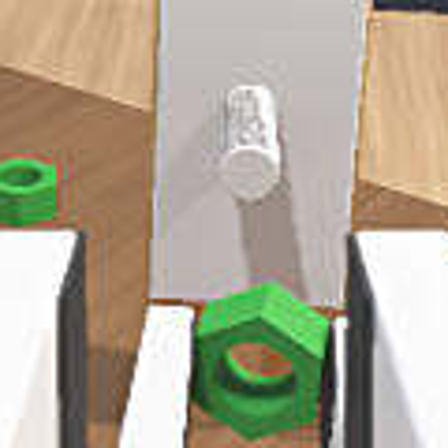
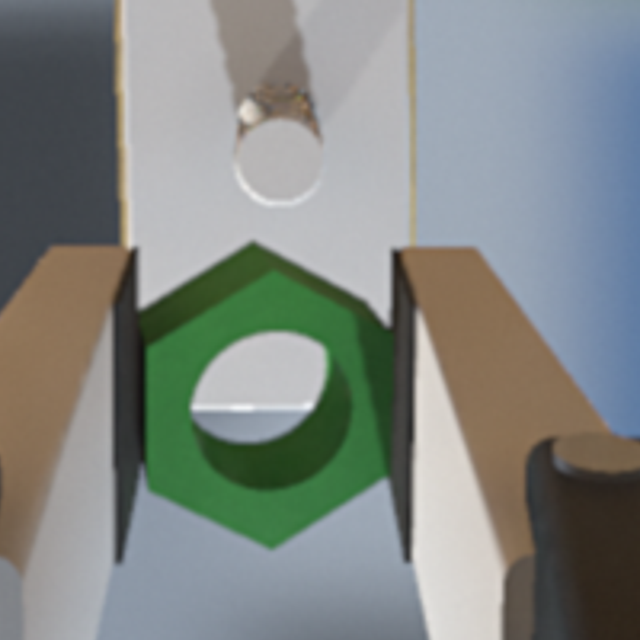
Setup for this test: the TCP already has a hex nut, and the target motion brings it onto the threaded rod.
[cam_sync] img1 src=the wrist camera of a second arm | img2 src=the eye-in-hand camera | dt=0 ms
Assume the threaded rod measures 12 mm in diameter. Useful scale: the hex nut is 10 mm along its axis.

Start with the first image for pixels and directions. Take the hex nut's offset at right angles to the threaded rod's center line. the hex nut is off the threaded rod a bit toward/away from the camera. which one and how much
toward, 4 mm

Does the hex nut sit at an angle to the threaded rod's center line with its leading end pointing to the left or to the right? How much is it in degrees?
Right, 9.7 degrees

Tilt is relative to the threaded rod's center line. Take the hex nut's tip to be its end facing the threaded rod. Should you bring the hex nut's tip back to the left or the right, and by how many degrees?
The left, 9.7°

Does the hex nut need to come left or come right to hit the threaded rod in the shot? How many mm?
Left, 3 mm

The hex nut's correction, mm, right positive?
-3 mm
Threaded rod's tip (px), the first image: (248, 174)
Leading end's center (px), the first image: (266, 342)
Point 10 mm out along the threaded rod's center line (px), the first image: (248, 198)
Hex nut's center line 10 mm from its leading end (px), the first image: (255, 379)
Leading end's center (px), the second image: (252, 369)
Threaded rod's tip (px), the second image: (280, 161)
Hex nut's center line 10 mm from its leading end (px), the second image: (272, 411)
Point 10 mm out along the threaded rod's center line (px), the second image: (281, 178)
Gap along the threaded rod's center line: 65 mm
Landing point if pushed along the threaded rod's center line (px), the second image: (257, 193)
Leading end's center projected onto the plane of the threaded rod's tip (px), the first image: (265, 155)

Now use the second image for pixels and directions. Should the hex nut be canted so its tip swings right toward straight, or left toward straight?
Right
